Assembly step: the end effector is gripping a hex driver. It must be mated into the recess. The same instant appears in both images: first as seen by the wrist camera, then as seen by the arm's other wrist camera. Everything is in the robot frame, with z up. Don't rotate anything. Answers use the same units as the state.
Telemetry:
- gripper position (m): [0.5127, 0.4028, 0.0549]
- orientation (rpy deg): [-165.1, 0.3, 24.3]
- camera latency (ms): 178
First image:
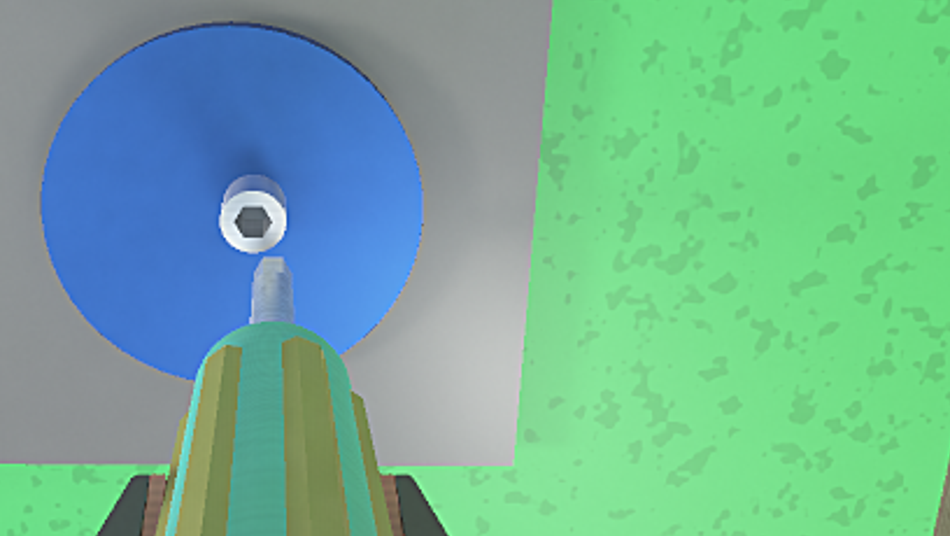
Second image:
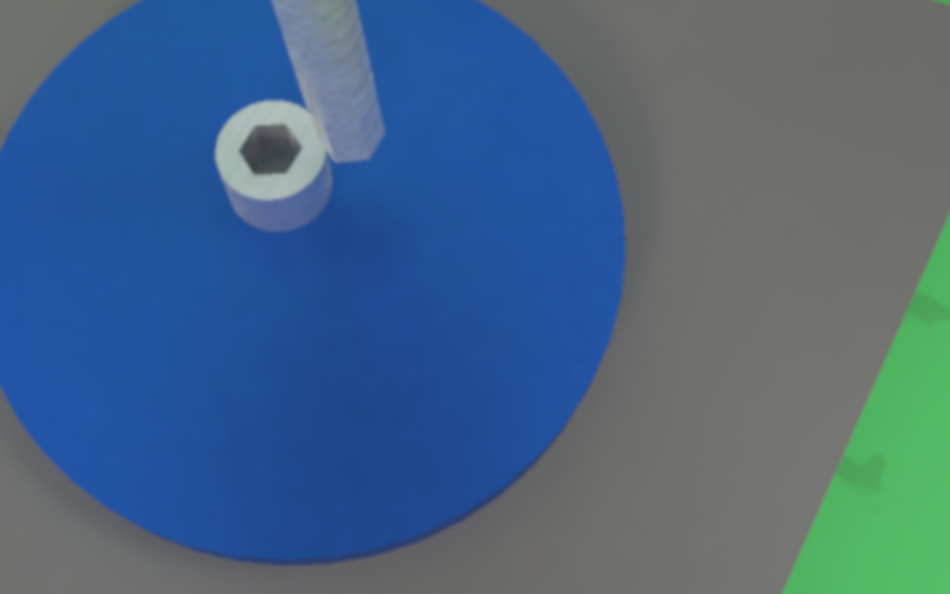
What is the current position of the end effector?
[0.5127, 0.4028, 0.0549]
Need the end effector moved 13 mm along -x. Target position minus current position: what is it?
[-0.0130, 0.0000, 0.0000]
